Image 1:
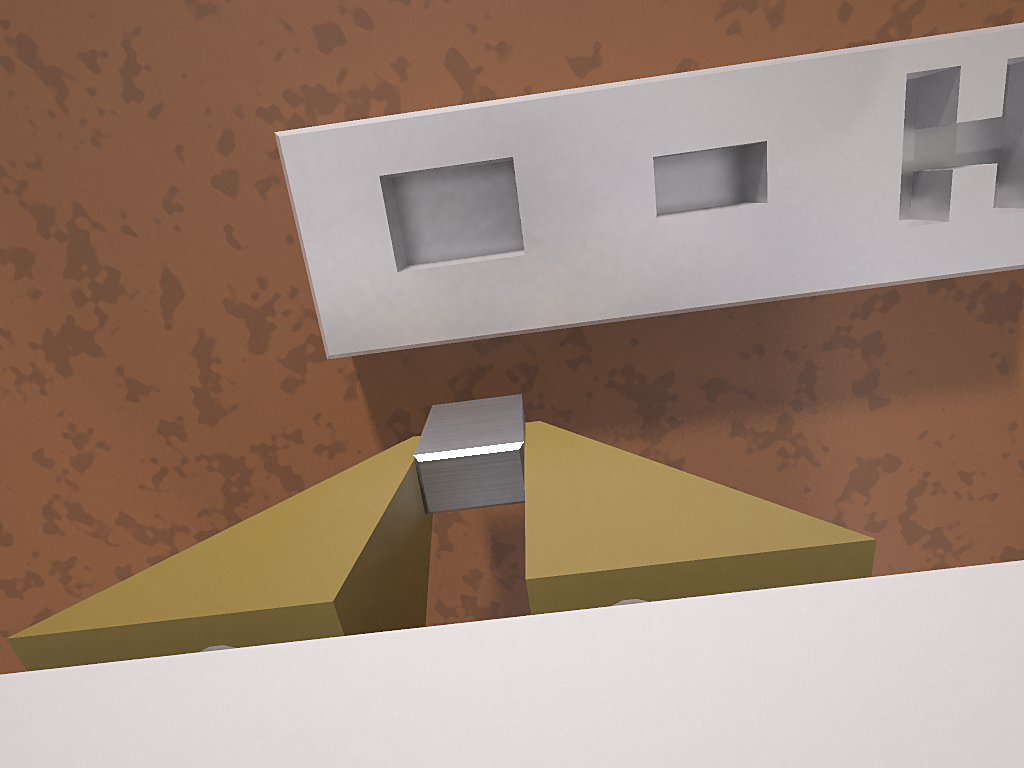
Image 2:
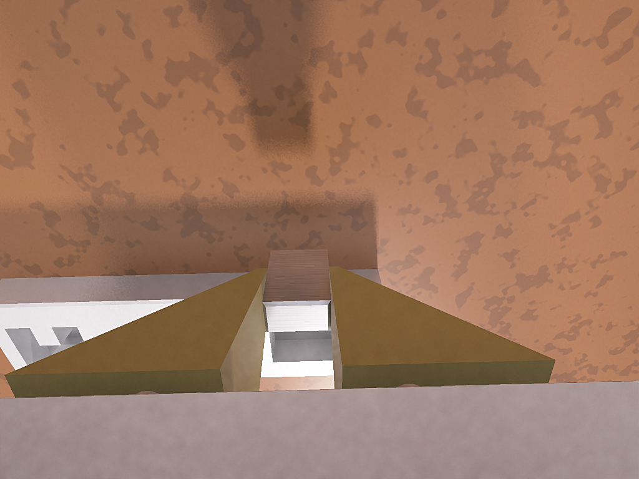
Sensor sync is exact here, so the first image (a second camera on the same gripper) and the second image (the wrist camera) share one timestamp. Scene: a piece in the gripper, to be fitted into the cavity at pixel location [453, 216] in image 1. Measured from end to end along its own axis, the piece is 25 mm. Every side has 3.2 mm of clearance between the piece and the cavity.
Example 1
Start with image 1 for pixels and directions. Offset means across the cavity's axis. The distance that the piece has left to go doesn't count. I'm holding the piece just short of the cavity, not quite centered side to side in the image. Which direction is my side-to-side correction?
Leftward.
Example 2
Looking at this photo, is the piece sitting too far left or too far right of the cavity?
It's sitting too far right.
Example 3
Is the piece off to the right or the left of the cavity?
It's off to the right.
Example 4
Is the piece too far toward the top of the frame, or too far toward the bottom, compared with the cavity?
Too far toward the bottom
